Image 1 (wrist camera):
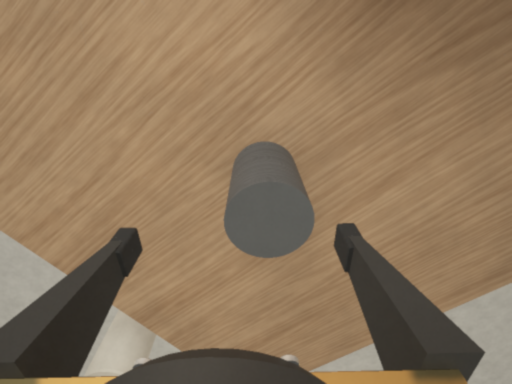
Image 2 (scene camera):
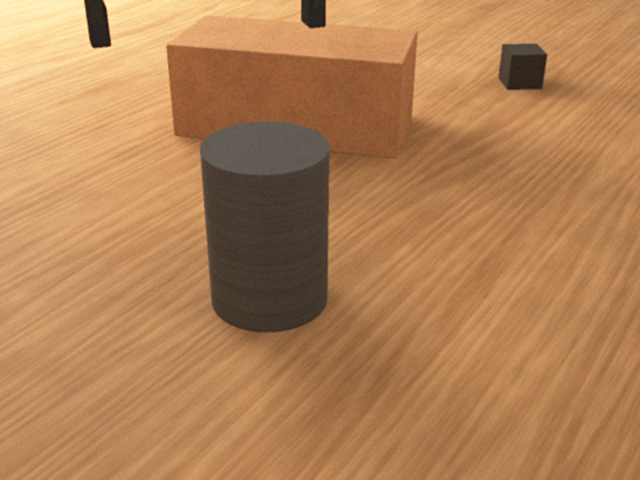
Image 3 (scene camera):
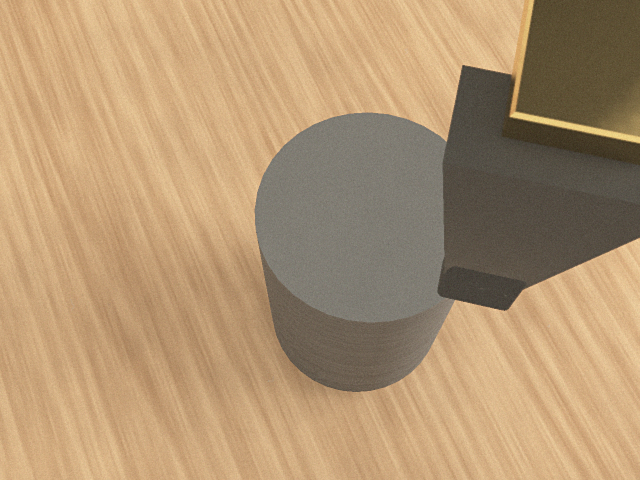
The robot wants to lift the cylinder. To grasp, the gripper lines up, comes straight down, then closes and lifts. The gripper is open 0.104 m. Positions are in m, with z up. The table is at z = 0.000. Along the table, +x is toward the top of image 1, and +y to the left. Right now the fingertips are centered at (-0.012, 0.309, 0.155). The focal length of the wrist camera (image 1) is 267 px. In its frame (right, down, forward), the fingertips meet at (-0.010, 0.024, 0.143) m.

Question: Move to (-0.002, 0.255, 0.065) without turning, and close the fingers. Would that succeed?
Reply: No

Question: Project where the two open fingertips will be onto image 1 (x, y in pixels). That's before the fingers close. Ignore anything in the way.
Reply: (245, 161) and (372, 159)

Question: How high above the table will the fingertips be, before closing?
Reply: 0.065 m
